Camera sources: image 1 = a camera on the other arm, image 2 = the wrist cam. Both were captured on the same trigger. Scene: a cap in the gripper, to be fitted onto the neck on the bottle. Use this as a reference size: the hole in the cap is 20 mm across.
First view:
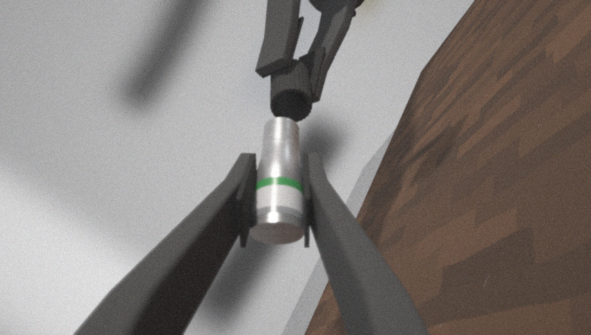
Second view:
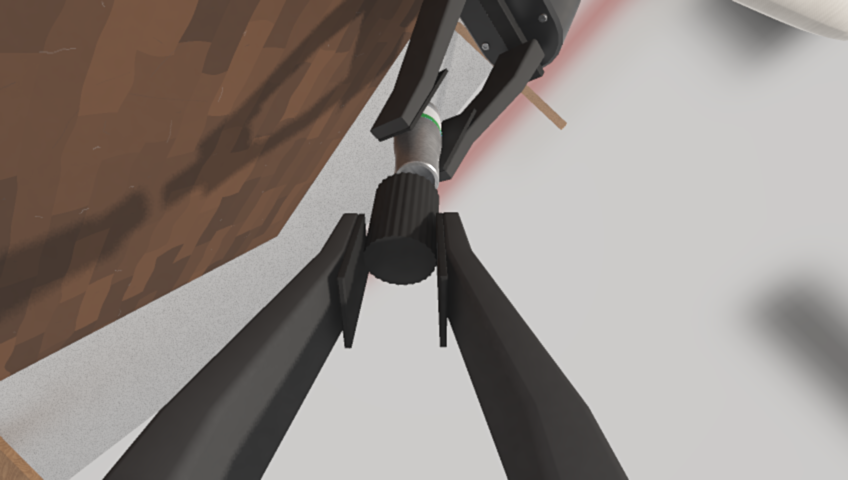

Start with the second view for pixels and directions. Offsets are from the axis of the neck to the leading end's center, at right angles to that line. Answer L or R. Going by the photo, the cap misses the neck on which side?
L
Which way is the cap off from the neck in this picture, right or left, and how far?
Left, 3.2 mm
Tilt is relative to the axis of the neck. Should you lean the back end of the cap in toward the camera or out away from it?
toward
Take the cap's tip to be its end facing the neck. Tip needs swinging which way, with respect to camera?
Away from the camera.
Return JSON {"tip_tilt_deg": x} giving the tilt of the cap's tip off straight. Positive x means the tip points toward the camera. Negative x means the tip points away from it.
{"tip_tilt_deg": 6}
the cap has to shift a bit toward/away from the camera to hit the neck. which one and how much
away, 3.6 mm
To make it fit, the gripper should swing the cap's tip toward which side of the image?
Left
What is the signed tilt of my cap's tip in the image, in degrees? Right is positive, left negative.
3°
